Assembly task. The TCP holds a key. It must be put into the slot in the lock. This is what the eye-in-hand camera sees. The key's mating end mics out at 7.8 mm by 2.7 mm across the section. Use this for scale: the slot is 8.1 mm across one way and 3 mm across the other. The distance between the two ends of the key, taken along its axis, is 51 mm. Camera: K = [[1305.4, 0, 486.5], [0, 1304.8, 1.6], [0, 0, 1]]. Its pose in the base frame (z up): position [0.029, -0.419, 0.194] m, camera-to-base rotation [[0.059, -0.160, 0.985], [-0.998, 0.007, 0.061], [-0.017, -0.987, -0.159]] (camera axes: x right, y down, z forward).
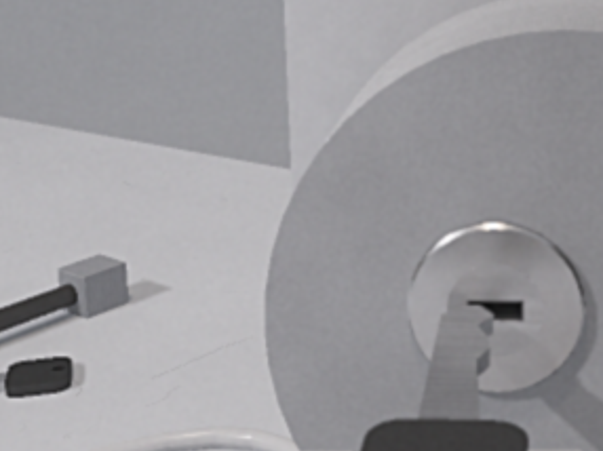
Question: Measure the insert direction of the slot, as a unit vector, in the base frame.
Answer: [1.00, 0.00, 0.00]

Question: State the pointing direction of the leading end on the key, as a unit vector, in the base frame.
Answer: [1.00, -0.01, 0.04]

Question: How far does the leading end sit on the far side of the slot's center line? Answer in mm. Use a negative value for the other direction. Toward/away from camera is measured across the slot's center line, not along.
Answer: +0.5

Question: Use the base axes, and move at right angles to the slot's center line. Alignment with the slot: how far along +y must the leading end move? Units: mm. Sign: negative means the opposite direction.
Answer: -3.4

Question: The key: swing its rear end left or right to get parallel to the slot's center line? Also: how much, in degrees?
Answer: 0°

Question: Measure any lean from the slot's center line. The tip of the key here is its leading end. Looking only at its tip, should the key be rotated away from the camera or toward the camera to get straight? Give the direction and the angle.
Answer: Away from the camera, 3°

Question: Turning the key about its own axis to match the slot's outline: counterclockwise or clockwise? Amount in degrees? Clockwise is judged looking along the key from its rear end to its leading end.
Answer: 0°
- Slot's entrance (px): [495, 310]
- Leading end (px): [471, 314]
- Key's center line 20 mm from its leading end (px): [458, 383]
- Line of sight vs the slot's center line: 23°
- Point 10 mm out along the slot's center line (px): [491, 339]
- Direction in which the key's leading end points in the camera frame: [0.06, -0.20, 0.98]
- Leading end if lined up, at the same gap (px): [494, 314]
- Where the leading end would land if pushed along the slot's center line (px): [471, 310]
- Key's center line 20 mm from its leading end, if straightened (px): [459, 377]
